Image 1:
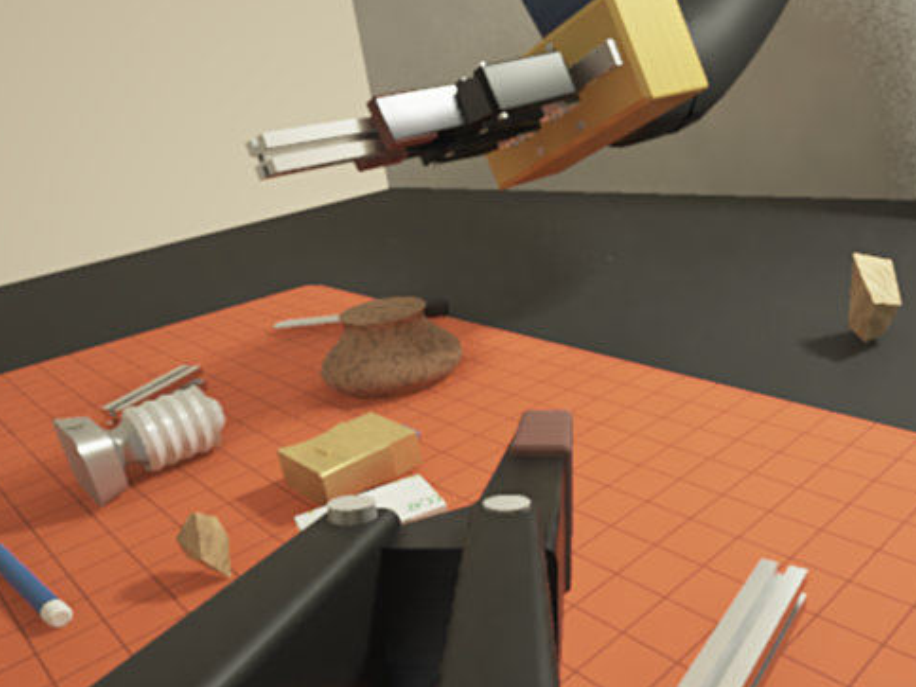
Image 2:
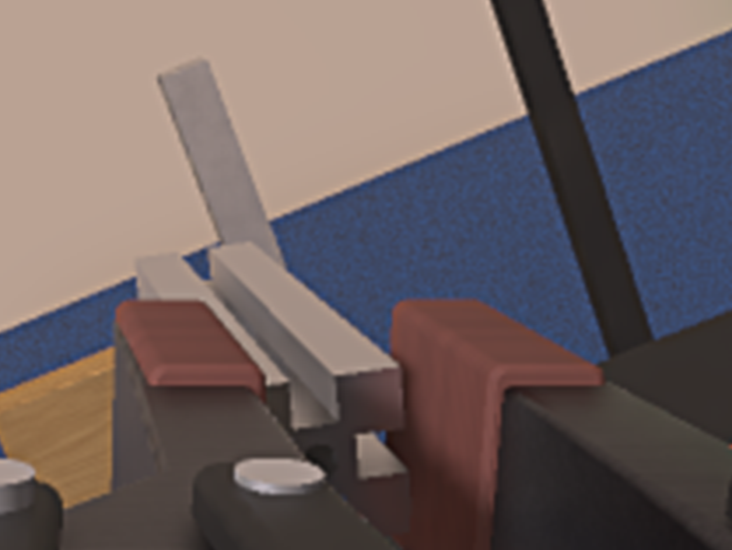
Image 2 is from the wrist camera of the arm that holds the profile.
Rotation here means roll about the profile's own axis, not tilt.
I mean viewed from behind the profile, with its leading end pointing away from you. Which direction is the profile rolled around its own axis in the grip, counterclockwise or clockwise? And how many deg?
8° counterclockwise
